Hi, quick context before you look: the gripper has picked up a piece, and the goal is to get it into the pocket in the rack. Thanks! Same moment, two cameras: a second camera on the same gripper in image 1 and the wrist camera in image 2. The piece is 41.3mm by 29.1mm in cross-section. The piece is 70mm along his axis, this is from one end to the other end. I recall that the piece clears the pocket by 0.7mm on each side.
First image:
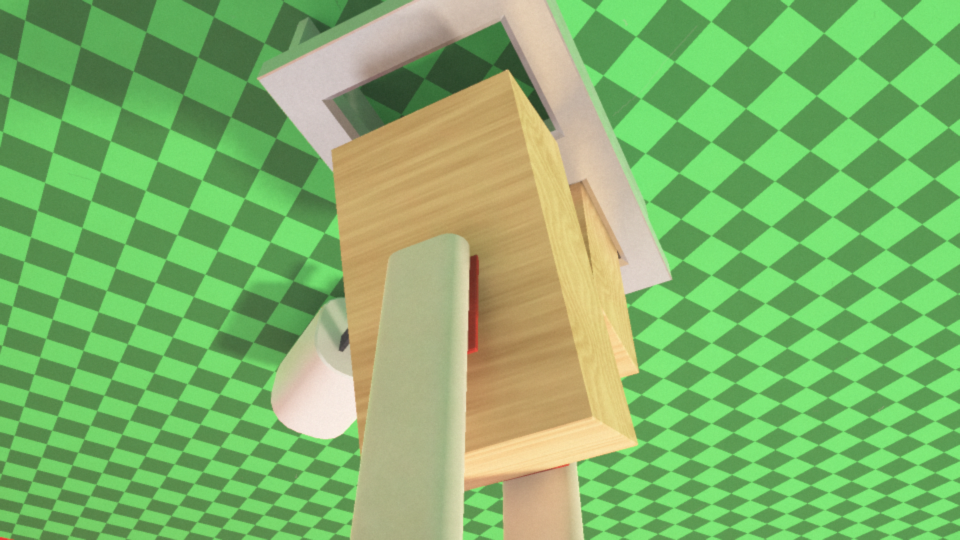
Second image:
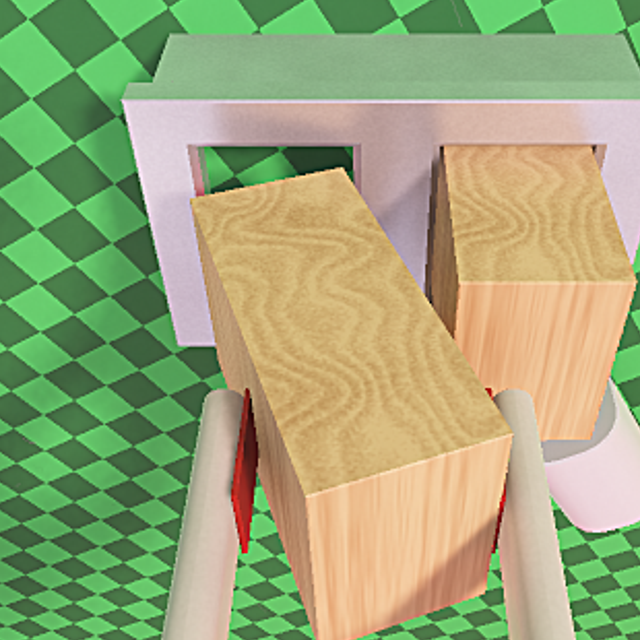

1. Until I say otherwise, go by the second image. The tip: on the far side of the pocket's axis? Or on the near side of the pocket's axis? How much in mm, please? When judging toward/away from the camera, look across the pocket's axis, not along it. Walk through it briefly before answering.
The second image: tip at (276, 269), pocket at (282, 238)
The first image: tip at (448, 145), pocket at (445, 118)
Let g be the gap along the axis, d the offset away from the second image's camera, and s the offset to the right in the second image
s ≈ -0.6 mm
In the second image it looks 6.4 mm out along the axis: 0.62 g + 0.78 d = 6.4
In the first image it looks 0.9 mm across the axis (right is positive): -0.92 d + 0.38 s = 0.9
Solving: g = 11.9 mm, d = -1.2 mm
=> 1.2 mm to the near side
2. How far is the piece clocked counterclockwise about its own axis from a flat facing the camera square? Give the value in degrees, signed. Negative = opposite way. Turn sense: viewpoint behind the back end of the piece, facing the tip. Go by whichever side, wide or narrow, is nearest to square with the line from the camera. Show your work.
Across its tip, its midline runs from (204, 285) to (344, 253)
Square to the camera, that would run from (209, 299) to (341, 239)
So it's rolled about 15° clockwise
=> -15
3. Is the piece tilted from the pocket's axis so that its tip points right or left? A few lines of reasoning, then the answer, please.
Tip at (276, 269)
50 mm back along its center line: (361, 452)
If it were straight, that would be at (252, 471)
The difference has a component of 106.1 px right
At about 6.22 px/mm, that's 106.1 / 6.22 = 17.1 mm
Its back end leans asin(17.1 / 50) = 20° that way, so its tip points left
=> Left
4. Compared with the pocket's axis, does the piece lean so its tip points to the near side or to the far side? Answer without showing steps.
Far side
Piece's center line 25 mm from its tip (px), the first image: (466, 243)
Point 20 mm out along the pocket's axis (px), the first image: (442, 171)
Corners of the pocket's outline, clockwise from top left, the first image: (331, 102), (500, 24), (556, 133), (401, 196)
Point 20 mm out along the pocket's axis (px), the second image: (275, 301)
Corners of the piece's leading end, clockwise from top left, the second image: (189, 197), (341, 166), (346, 327), (218, 360)
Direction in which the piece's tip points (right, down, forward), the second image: [-0.35, -0.65, 0.67]
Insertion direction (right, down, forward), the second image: [0.00, -0.71, 0.70]
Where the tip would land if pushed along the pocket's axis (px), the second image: (280, 233)
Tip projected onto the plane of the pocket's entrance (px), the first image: (450, 115)
